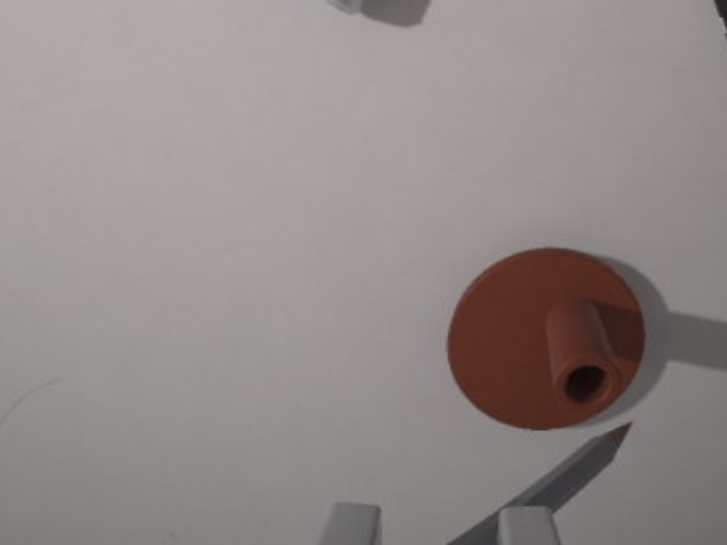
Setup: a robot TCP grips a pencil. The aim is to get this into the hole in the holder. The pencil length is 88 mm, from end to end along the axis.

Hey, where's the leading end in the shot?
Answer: (631, 422)
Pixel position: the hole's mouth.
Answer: (587, 385)
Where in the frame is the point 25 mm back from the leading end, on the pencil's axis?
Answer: (584, 465)
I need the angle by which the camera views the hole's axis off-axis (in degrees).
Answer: 26°
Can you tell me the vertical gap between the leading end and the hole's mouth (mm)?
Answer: 2 mm
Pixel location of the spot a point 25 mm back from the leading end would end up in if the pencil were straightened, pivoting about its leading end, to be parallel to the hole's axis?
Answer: (649, 477)
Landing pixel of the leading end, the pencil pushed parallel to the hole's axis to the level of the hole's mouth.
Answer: (630, 419)
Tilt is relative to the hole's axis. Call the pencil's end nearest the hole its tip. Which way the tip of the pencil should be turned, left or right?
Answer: It should be turned to the left.
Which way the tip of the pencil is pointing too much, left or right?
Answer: It points too much to the right.
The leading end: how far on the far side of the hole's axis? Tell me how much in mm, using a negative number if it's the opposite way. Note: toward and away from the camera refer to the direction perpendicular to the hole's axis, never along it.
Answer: 13
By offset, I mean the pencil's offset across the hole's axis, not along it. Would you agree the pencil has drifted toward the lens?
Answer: No
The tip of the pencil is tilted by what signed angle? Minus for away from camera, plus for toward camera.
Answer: -15°
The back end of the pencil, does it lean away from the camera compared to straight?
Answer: No
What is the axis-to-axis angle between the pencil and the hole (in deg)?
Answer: 32°
